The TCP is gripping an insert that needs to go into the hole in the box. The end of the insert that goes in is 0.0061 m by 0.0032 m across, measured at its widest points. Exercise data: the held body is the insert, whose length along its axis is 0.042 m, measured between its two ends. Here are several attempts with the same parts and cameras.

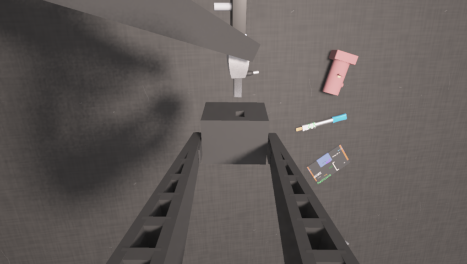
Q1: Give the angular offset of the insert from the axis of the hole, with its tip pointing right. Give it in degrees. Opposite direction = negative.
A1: 0.0
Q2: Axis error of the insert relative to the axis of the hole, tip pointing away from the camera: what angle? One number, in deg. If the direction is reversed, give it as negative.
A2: 0.0
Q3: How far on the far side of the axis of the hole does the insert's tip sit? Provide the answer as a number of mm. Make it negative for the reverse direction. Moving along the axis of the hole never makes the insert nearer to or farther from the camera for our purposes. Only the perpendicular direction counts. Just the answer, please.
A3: -0.2
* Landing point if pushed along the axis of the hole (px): (236, 113)

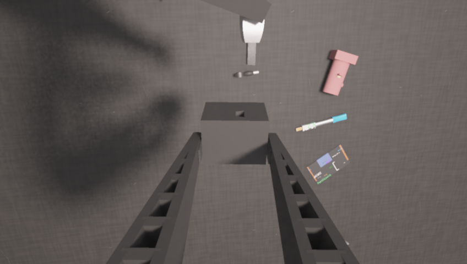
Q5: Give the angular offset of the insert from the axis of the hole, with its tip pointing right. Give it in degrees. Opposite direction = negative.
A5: 0.3
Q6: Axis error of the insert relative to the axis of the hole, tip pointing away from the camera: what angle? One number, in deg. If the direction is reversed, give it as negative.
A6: -7.7
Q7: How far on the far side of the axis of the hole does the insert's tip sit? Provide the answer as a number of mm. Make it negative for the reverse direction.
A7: -0.6
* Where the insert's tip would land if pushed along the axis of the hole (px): (248, 114)

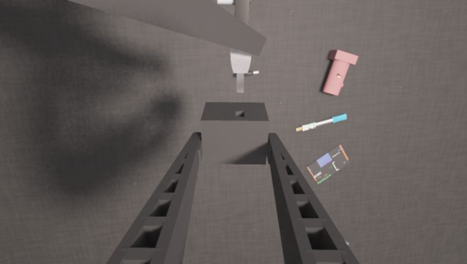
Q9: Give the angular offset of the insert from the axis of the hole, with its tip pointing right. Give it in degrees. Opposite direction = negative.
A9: -0.2
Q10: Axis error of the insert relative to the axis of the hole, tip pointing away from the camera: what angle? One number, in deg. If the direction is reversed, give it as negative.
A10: 0.0
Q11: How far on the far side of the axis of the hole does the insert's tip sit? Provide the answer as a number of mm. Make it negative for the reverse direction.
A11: 0.2
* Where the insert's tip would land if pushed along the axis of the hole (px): (239, 113)

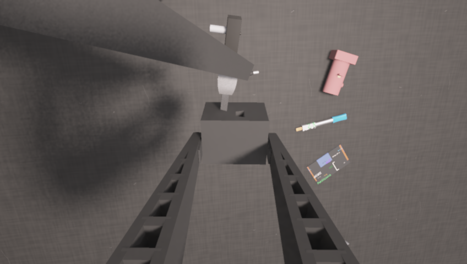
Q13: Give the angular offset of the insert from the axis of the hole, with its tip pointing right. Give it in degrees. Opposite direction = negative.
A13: -6.9
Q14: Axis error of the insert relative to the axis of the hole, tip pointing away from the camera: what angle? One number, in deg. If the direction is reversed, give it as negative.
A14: 6.6
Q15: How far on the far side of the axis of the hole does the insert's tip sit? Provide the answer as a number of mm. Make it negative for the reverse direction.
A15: 5.7
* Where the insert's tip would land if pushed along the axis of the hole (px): (223, 109)

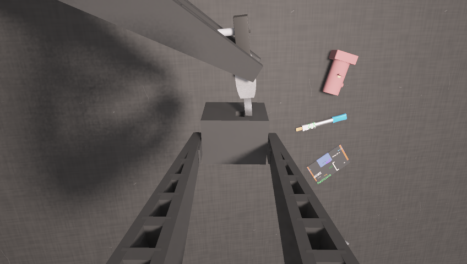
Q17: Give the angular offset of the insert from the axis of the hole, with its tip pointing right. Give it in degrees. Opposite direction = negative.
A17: 6.4
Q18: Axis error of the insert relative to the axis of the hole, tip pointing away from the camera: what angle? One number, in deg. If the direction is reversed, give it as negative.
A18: 2.0
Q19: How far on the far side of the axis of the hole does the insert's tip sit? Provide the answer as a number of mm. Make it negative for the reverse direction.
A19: -1.8
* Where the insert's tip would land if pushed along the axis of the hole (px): (248, 115)

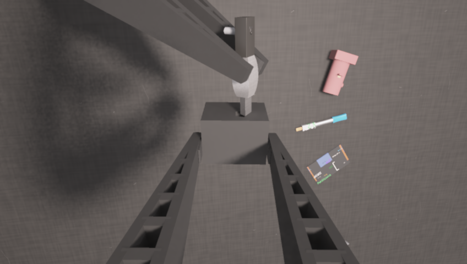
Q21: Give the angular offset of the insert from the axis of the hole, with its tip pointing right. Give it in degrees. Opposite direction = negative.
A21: 2.0
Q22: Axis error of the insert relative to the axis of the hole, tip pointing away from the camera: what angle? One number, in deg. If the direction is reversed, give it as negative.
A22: -1.2
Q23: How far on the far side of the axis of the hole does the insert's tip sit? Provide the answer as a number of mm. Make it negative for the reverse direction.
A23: 0.2
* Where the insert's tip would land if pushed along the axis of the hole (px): (245, 113)

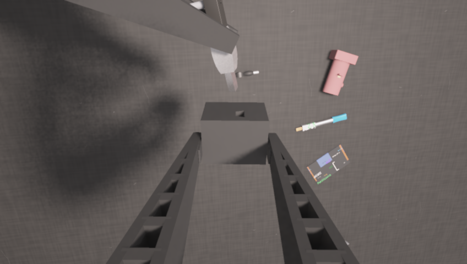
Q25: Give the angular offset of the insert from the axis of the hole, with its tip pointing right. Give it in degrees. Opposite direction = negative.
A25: 12.8
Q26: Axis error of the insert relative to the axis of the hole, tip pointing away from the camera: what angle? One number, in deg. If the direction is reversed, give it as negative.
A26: 0.9
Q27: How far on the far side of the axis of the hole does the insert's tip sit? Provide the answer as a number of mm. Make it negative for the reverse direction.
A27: 0.1
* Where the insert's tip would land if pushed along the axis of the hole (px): (233, 113)

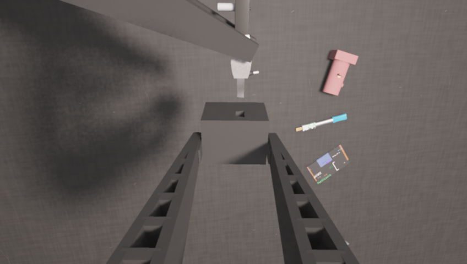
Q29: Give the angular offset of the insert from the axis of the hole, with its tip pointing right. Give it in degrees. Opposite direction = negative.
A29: 0.0
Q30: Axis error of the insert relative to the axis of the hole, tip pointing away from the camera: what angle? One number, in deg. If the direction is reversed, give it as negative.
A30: 0.0
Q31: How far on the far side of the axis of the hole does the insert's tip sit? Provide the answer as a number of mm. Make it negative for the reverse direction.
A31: 0.0
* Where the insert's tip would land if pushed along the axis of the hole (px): (239, 113)
